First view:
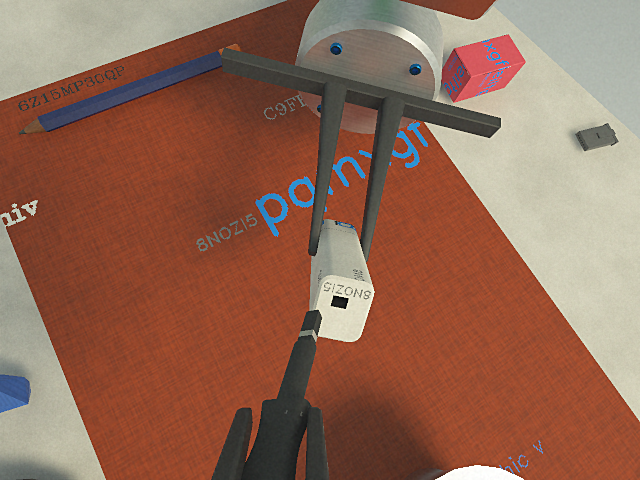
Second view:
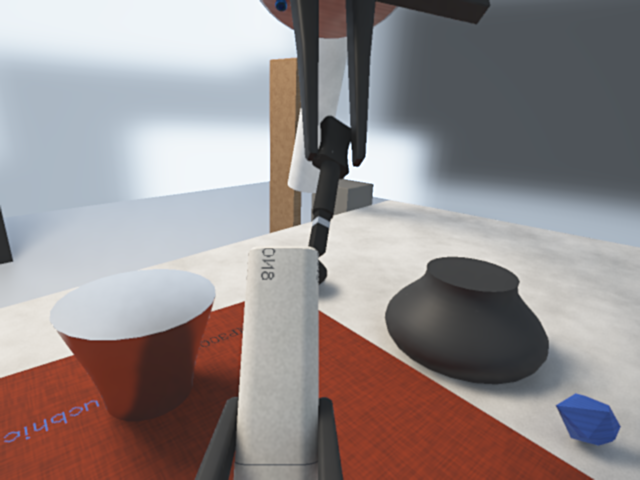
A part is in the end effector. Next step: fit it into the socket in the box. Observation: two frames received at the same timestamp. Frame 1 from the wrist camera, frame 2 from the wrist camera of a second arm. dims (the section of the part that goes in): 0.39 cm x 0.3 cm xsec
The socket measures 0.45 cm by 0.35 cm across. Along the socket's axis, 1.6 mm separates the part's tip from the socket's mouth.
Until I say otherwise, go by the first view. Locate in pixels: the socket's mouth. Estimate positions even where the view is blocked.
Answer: [339, 302]
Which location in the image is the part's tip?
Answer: [314, 313]
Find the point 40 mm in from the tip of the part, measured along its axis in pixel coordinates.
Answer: [275, 448]
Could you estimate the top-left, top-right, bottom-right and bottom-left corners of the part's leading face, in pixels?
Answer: [308, 311], [318, 309], [321, 315], [311, 317]
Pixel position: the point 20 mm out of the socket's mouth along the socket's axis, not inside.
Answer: [344, 343]
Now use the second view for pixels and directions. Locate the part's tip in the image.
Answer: [316, 253]
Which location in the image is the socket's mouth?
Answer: [289, 254]
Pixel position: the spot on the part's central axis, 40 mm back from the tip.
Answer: [334, 145]
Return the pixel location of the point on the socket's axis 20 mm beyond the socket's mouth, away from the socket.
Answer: [291, 182]
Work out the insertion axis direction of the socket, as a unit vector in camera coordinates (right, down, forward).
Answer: [0.00, 0.95, -0.32]
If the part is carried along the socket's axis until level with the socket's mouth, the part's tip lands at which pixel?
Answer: [316, 259]
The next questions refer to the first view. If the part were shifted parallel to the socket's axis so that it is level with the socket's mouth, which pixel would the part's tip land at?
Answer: [314, 310]
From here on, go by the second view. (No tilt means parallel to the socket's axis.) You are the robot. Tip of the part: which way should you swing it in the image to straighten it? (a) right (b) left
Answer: a
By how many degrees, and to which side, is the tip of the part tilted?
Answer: 9° to the left
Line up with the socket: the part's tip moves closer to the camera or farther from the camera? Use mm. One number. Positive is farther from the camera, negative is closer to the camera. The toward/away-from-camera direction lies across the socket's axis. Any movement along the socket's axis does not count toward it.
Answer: -4
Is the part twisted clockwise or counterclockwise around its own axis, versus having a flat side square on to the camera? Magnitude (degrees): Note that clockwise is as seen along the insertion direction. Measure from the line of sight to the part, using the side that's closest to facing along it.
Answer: Unclear from this view: somewhere between 17° counterclockwise and 48° counterclockwise. I'd look again from closer, or from another side.
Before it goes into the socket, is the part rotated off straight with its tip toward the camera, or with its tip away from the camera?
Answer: It's rotated with its tip toward the camera.
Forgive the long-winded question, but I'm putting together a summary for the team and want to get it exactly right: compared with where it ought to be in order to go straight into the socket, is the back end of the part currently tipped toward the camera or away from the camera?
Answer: Away
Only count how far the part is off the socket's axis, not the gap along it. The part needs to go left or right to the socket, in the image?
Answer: Left
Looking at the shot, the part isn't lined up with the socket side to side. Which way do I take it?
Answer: Left
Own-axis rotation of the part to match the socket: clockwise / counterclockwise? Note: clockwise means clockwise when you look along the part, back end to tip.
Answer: Clockwise
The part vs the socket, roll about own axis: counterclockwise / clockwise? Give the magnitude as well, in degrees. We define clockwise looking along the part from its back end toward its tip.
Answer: Counterclockwise, 33°
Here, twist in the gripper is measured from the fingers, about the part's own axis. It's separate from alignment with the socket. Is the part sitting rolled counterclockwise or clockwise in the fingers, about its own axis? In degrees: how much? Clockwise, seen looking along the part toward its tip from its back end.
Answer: Counterclockwise, 21°
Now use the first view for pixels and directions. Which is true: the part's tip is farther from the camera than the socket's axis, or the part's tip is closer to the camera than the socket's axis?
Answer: Farther
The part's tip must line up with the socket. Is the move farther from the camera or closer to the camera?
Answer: Closer
